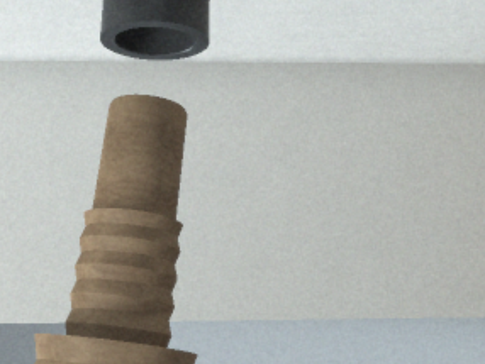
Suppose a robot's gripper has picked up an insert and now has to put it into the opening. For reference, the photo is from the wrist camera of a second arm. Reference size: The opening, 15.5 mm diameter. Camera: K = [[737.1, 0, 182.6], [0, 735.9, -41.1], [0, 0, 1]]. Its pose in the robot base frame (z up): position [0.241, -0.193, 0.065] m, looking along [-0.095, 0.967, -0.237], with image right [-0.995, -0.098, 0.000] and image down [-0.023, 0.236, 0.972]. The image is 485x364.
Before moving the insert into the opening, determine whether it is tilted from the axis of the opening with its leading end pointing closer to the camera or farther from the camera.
farther
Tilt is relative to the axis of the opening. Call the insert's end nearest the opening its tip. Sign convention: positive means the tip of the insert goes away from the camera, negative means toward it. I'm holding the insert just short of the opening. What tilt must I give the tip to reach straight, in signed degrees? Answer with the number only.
-3
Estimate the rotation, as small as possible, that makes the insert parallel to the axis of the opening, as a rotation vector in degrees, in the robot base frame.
[-3, -5, -1]
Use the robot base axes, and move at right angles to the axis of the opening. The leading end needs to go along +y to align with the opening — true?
no
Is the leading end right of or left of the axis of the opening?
left
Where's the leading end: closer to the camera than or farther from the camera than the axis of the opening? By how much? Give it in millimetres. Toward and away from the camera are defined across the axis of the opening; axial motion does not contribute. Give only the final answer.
farther, 4.4 mm
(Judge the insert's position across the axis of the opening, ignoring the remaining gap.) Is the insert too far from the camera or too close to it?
Too far from the camera, by 4.4 mm.
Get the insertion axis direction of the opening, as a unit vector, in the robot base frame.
[-0.05, 0.23, -0.97]
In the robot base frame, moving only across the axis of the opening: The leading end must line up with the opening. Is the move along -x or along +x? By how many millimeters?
-x, 0.4 mm
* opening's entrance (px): (154, 41)
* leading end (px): (148, 107)
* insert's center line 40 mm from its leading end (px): (117, 339)
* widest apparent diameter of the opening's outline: 79 px
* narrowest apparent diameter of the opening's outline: 28 px
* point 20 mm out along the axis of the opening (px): (150, 144)
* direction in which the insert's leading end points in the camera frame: [0.11, -0.86, 0.50]
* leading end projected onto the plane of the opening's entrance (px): (151, 49)
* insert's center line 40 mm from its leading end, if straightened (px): (138, 340)
